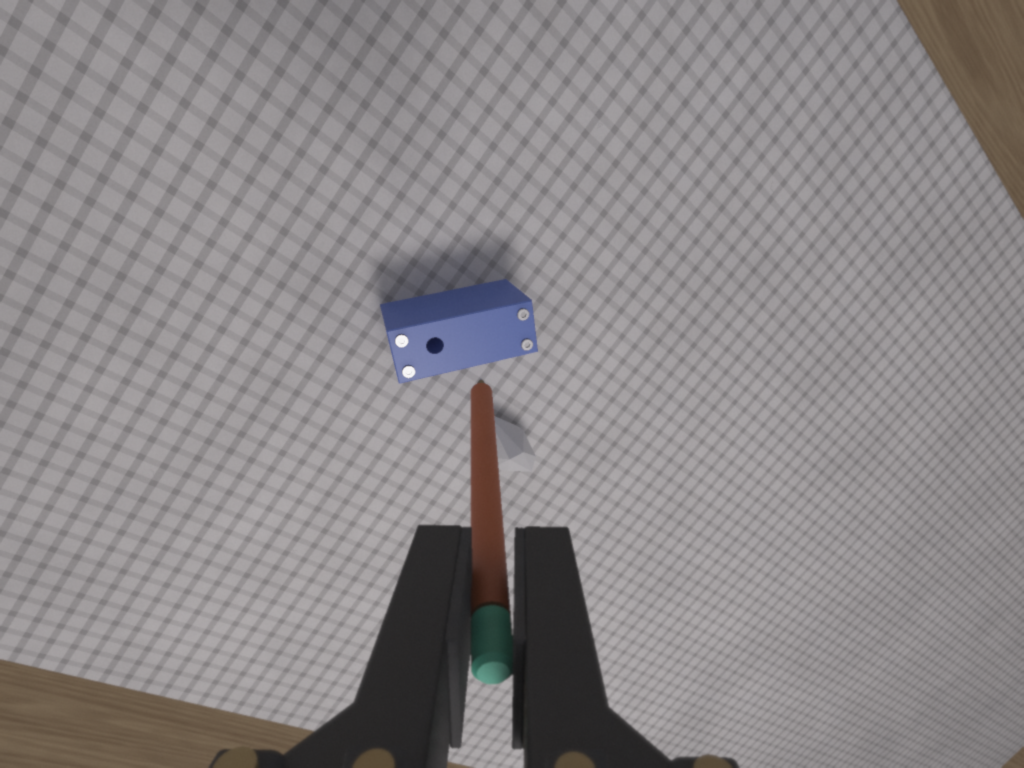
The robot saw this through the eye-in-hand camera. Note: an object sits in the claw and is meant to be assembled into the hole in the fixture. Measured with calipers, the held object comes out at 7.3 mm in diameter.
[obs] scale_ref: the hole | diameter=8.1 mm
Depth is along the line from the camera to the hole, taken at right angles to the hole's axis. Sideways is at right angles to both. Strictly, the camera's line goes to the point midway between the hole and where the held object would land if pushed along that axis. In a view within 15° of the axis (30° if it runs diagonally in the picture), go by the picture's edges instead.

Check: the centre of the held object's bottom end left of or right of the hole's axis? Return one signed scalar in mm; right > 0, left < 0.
9.8
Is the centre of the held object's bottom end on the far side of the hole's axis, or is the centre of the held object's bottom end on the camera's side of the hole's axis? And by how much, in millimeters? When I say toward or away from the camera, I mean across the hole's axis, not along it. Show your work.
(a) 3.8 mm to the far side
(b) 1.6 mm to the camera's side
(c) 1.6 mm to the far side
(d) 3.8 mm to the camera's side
Leading end at (480, 379), hole at (434, 345)
Gap along the axis ≈ 61.4 mm
Pushed straight in, it lands at (450, 328)
Its miss has a component of 7.9 px towards the camera
Scale that way ≈ 2.1 px/mm
Offset = 7.9 / 2.1 = 3.8 mm
Answer: d
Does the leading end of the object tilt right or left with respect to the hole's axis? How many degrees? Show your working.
Leading end at (480, 379)
50 mm back along its center line: (484, 454)
If it were straight, that would be at (521, 447)
The difference has a component of 36.5 px left
At about 3.68 px/mm, that's 36.5 / 3.68 = 9.9 mm
Its back end leans asin(9.9 / 50) = 11° that way, so its leading end points right
Answer: Right, 11°
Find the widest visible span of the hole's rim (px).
18 px
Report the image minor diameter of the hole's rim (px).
17 px
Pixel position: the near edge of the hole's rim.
(430, 338)
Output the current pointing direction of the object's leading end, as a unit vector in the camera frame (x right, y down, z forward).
[-0.07, -0.42, 0.91]
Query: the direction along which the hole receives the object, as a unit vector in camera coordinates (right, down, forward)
[-0.27, -0.38, 0.88]
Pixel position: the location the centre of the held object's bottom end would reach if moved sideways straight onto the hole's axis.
(460, 400)
